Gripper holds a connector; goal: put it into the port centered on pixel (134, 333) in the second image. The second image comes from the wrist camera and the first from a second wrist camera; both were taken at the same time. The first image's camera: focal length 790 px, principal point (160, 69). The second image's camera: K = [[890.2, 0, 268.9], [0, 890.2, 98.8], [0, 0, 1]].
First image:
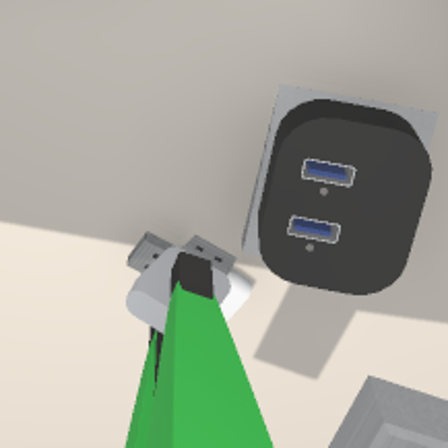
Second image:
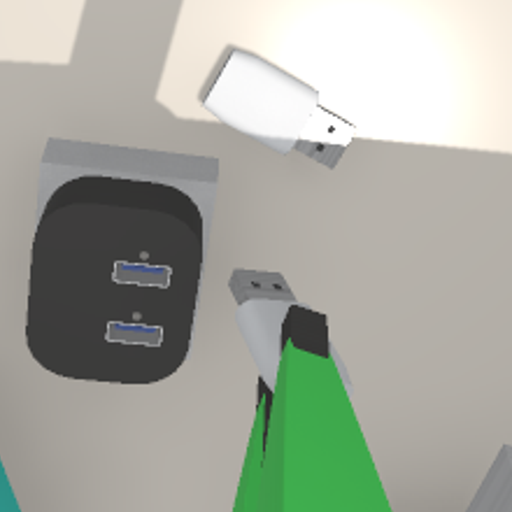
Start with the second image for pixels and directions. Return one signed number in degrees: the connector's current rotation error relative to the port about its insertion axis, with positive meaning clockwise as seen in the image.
11
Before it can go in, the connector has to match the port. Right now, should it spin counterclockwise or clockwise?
counterclockwise
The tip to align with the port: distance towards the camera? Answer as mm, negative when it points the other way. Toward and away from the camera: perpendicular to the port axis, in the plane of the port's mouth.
-21.7
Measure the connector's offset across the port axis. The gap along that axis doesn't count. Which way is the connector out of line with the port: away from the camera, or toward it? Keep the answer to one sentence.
It is out of line toward the camera.
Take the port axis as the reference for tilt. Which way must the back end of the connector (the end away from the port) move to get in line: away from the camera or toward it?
Toward it
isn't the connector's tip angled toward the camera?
yes
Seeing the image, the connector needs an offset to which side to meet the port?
The left
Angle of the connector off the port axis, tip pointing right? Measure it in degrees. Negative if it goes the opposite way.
-17
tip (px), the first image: (212, 252)
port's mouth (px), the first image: (328, 172)
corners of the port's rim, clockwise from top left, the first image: (306, 159), (354, 168), (350, 185), (302, 176)
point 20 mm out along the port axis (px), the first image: (337, 209)
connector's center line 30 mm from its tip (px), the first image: (169, 303)
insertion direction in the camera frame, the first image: [0.10, -0.30, 0.95]
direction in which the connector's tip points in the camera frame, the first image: [0.38, -0.16, 0.91]
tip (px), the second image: (254, 278)
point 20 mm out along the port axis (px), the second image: (126, 389)
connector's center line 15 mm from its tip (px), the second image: (278, 322)
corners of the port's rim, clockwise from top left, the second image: (109, 322), (161, 328), (159, 344), (107, 339)
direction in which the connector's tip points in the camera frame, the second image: [-0.34, -0.44, 0.83]
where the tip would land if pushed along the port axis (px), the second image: (253, 258)
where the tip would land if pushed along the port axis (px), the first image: (214, 236)
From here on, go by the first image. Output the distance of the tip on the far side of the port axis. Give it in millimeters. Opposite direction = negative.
16.4
